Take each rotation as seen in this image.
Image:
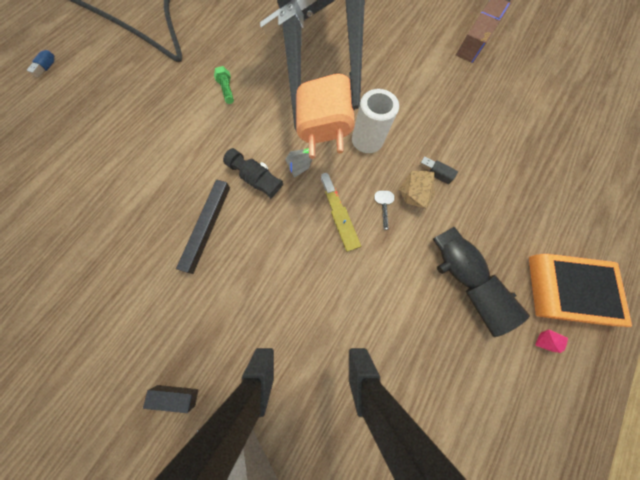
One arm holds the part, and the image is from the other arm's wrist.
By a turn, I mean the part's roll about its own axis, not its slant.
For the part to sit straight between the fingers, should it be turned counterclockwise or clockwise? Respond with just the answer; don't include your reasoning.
Counterclockwise
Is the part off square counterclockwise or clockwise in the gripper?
Clockwise
